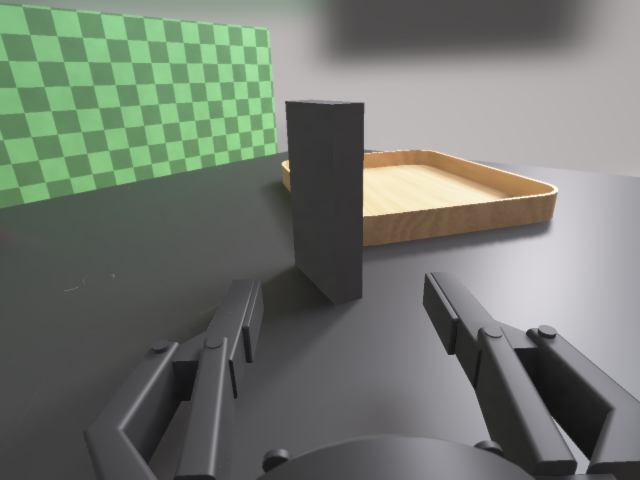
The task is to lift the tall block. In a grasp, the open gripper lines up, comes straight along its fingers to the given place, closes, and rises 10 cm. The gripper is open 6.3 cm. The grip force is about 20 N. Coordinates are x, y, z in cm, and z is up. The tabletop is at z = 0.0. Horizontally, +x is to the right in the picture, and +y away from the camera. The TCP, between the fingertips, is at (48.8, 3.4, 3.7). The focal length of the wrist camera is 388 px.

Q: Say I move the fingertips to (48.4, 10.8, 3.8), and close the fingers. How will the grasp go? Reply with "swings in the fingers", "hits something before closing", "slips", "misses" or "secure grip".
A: secure grip
